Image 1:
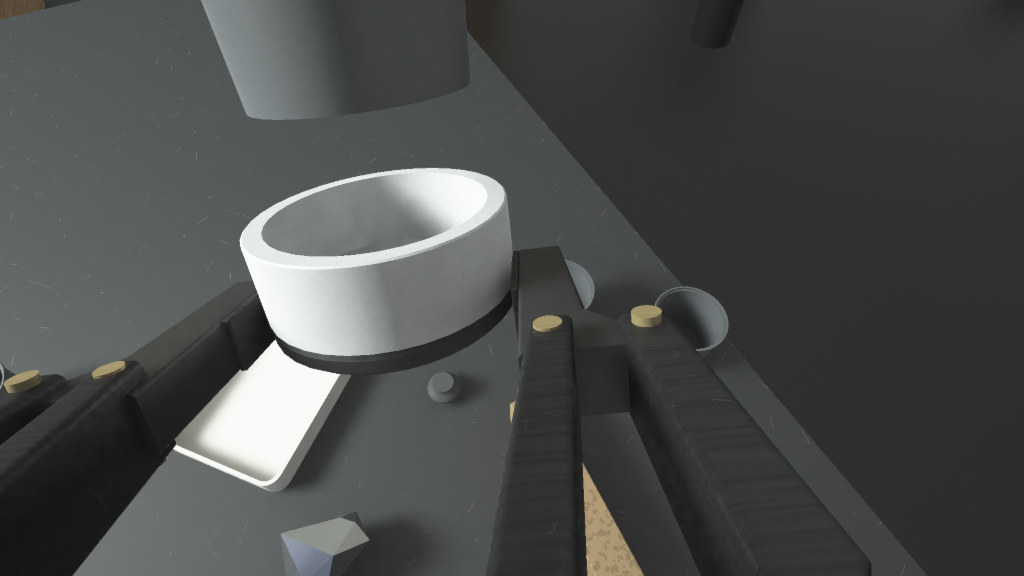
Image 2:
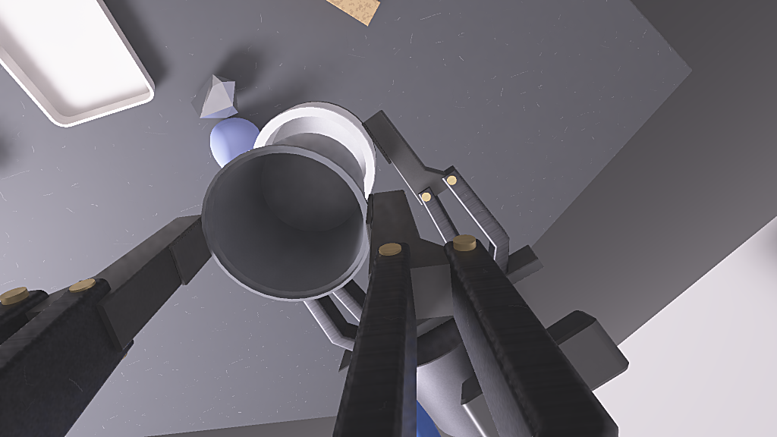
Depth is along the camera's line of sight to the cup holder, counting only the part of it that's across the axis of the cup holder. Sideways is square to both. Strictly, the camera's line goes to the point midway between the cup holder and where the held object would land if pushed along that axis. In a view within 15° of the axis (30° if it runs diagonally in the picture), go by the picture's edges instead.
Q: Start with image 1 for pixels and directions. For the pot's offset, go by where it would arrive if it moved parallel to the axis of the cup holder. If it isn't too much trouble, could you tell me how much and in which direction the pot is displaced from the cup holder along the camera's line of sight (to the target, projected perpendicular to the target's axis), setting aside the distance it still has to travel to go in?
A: 3 mm toward the camera
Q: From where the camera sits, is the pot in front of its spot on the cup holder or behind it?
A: in front
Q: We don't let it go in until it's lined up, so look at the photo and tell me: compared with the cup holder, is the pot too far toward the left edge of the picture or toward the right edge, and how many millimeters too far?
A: Toward the right edge, 2 mm
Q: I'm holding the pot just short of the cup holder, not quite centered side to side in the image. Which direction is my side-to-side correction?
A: Leftward.
